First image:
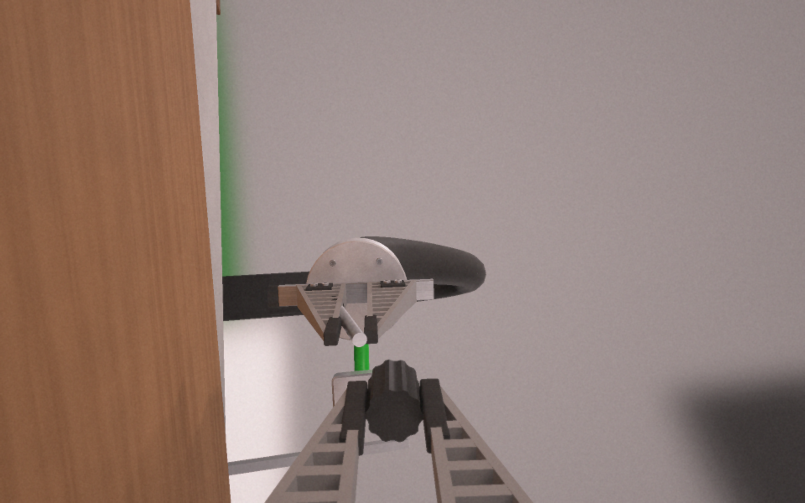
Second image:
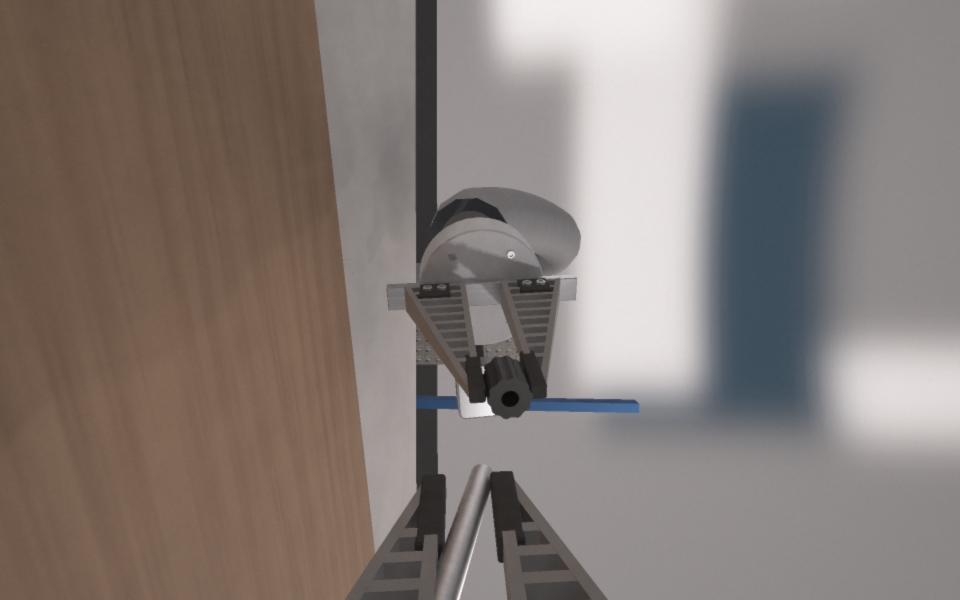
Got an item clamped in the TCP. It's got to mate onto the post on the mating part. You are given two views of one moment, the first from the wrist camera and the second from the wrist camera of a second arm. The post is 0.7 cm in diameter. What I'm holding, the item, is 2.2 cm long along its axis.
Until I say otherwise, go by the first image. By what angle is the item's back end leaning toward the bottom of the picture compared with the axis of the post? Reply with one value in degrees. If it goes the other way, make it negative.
+4
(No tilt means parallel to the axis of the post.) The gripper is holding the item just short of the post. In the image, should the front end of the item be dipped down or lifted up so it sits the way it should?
down
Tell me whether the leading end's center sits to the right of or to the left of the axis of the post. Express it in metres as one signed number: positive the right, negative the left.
+0.0012
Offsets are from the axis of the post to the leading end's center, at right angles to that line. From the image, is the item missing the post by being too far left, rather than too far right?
No
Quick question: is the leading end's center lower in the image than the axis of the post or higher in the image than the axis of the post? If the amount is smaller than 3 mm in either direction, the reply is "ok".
ok
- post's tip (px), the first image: [359, 339]
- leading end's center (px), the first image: [393, 382]
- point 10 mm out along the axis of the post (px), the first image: [364, 346]
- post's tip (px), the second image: [482, 474]
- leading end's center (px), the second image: [510, 398]
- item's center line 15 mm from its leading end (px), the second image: [505, 381]
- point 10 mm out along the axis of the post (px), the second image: [488, 456]
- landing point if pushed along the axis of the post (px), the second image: [486, 474]
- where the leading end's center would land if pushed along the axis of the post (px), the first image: [362, 339]
